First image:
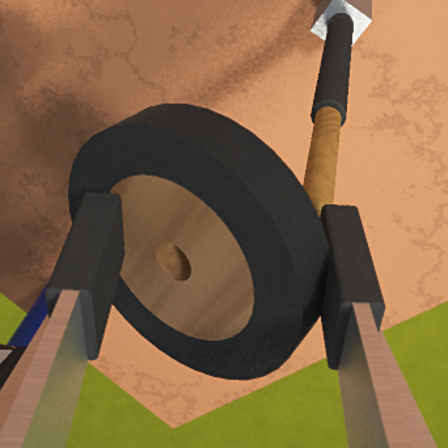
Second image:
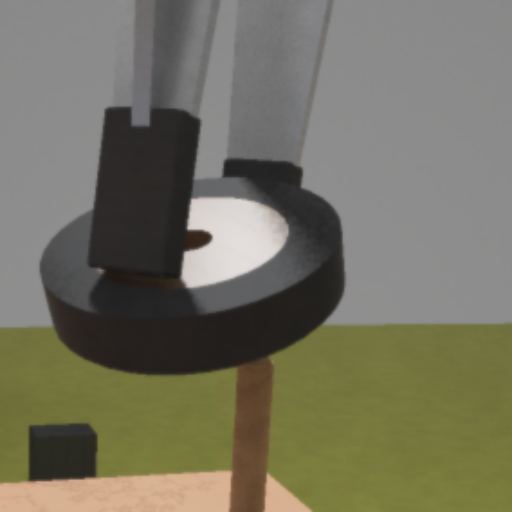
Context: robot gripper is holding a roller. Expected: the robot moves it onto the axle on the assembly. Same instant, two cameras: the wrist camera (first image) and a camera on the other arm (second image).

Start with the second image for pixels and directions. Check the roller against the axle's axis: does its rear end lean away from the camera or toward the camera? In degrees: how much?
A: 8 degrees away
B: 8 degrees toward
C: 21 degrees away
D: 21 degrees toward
D
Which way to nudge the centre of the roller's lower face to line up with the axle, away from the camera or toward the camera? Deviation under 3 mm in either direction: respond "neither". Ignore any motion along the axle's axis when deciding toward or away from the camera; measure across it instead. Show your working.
The second image: leading end at (198, 296), axle at (256, 356)
The first image: leading end at (209, 231), axle at (314, 218)
Let g be the gap along the axis, d the offset away from the second image's camera, and s the offset to the right in the second image
s ≈ -11.3 mm
In the second image it looks 9.8 mm out along the axis: 0.98 g + 0.2 d + 0.01 s = 9.8
In the first image it looks -19.2 mm across the axis (right is positive): 0.9 d + 0.44 s = -19.2
Solving: g = 13.3 mm, d = -15.8 mm
Answer: away
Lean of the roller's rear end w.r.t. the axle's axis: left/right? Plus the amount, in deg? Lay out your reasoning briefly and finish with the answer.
Leading end at (198, 296)
10 mm back along its center line: (190, 244)
If it were straight, that would be at (201, 238)
The difference has a component of 9.9 px left
At about 5.81 px/mm, that's 9.9 / 5.81 = 1.7 mm
Its rear end leans asin(1.7 / 10) = 10° that way, so its leading end points right
Answer: left, 10 degrees
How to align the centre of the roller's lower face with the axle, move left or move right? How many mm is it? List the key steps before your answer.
Leading end at (198, 296), axle at (256, 356)
Gap along the axis ≈ 13.3 mm
Pushed straight on, it lands at (195, 370)
Its miss has a component of 60.3 px left
Scale that way ≈ 5.36 px/mm
Offset = 60.3 / 5.36 = 11.2 mm
Answer: right, 11.2 mm
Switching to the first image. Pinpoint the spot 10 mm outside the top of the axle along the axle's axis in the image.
(310, 248)
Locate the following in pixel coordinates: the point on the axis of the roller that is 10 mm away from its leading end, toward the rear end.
(176, 259)
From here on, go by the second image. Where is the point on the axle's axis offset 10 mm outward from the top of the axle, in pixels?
(259, 304)
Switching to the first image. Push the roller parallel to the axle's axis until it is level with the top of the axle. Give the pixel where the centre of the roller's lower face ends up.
(223, 193)
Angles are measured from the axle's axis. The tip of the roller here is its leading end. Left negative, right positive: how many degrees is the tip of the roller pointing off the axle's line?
23°
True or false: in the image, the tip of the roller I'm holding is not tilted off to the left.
True
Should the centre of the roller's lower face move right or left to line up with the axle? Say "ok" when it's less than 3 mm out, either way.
right
